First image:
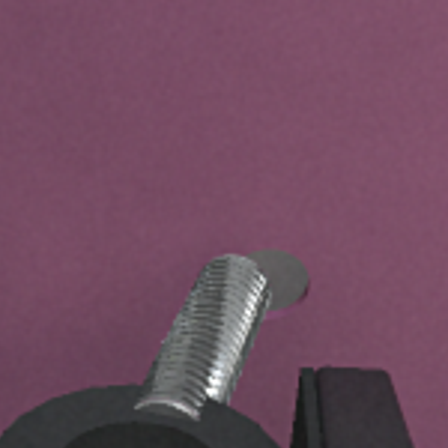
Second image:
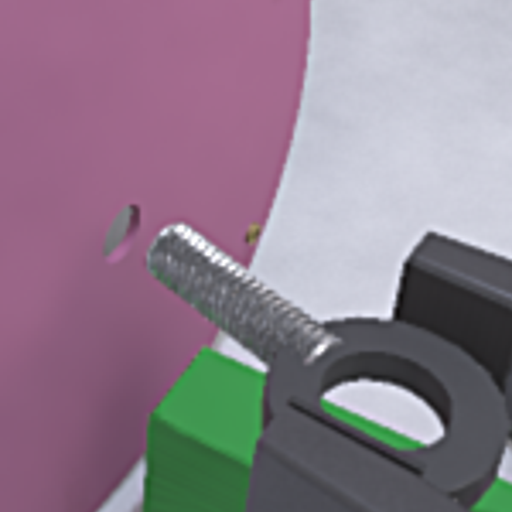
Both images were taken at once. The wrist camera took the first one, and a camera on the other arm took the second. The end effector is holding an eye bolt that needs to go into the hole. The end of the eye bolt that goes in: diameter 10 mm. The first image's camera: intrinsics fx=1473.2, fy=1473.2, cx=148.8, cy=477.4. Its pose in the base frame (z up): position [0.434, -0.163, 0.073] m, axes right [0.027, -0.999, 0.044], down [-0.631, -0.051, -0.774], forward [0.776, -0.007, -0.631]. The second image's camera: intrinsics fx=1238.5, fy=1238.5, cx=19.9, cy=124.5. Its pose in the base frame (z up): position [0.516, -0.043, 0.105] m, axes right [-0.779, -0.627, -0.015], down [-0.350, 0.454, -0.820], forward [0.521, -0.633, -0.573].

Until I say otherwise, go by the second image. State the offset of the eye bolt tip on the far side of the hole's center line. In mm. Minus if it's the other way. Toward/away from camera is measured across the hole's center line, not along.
-8.6
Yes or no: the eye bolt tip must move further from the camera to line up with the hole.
yes
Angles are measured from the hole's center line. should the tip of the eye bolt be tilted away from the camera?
no
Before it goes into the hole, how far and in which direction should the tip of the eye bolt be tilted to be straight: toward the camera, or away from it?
11° toward the camera
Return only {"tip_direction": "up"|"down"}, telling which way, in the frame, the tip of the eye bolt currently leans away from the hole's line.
{"tip_direction": "up"}
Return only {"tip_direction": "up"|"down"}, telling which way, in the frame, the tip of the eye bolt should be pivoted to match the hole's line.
{"tip_direction": "down"}
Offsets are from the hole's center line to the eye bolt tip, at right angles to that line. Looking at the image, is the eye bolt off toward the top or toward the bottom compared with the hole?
It's off toward the top of the image.
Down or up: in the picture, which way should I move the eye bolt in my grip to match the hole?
down
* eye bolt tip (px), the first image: (235, 286)
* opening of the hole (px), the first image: (268, 284)
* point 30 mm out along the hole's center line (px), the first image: (277, 416)
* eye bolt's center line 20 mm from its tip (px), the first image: (195, 372)
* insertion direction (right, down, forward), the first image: [0.03, -0.63, 0.78]
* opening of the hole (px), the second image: (122, 234)
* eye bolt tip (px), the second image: (166, 247)
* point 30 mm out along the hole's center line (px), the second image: (277, 308)
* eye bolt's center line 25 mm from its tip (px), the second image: (281, 336)
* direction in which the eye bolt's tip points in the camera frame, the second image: [-0.60, -0.45, 0.66]
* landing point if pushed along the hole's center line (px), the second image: (105, 218)
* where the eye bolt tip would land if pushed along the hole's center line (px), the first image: (233, 238)
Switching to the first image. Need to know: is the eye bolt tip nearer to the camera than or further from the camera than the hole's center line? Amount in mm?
7.5 mm nearer
